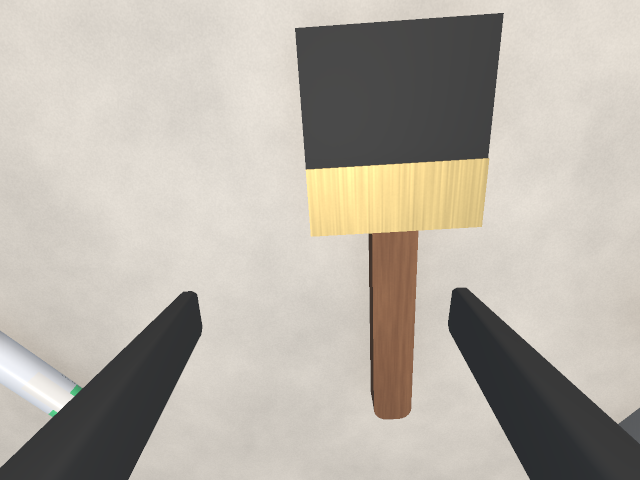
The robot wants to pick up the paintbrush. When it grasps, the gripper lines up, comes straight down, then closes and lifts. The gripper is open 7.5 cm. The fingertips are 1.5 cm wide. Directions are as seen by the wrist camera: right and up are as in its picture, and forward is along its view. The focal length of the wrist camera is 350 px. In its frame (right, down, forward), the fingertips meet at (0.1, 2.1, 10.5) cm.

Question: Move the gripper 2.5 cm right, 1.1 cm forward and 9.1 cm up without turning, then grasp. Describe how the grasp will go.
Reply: It's held firmly, and lifts cleanly.
